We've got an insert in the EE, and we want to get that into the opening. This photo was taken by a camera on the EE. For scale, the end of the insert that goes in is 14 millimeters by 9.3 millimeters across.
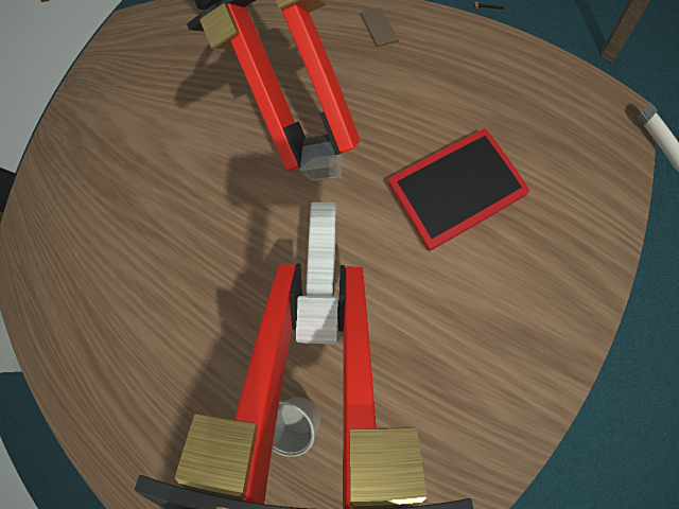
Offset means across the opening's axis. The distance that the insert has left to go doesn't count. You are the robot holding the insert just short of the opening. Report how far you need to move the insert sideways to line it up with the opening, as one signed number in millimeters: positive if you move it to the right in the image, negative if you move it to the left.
-2.5 mm

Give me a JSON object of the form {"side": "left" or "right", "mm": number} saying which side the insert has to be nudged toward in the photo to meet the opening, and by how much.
{"side": "left", "mm": 2.5}

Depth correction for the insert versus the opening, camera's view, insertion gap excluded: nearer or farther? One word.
farther

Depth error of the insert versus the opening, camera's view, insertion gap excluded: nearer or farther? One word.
nearer

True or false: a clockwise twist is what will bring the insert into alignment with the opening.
False

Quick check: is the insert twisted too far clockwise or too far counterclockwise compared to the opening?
clockwise
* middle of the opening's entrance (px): (321, 174)
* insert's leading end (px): (323, 205)
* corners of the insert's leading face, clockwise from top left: (310, 202), (336, 202), (336, 208), (312, 208)
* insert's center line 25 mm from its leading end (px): (321, 248)
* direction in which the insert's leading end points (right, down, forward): [0.03, -0.97, 0.25]
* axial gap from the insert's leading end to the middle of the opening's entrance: 21.5 mm
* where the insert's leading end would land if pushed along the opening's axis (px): (325, 171)
